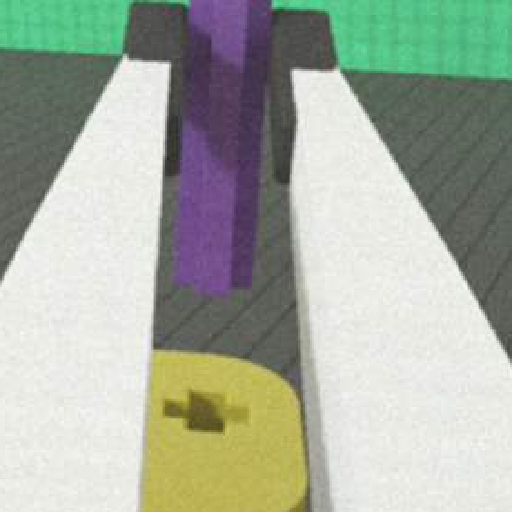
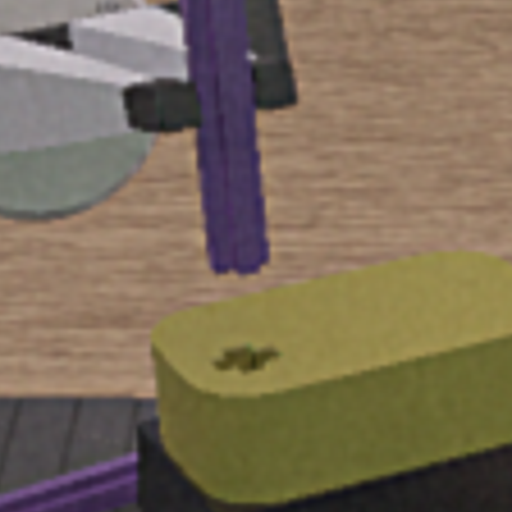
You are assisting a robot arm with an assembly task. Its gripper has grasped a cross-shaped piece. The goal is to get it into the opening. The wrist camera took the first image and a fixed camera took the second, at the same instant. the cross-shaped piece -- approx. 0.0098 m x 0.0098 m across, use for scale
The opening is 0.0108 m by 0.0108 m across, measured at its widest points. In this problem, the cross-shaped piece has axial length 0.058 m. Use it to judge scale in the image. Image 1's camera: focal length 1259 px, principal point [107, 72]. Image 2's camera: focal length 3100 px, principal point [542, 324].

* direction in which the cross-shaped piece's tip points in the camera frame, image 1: [-0.04, 0.97, 0.23]
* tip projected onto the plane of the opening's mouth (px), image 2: [249, 358]
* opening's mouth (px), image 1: [207, 409]
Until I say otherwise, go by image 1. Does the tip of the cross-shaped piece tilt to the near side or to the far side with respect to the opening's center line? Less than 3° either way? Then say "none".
none
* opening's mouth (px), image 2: [246, 358]
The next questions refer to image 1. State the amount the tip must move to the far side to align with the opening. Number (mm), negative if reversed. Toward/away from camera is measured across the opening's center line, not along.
-0.6
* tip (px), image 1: [212, 282]
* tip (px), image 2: [239, 266]
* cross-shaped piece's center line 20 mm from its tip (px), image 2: [228, 155]
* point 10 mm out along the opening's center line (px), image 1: [211, 336]
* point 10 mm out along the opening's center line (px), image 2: [240, 304]
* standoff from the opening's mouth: 17.0 mm
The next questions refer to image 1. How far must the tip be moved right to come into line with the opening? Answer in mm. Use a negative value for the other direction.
0.4
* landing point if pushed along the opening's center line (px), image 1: [204, 406]
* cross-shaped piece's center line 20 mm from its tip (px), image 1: [221, 128]
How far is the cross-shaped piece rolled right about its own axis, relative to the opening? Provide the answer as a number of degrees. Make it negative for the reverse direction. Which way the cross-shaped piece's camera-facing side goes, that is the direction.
2
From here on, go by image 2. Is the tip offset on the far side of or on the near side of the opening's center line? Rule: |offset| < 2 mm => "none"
none
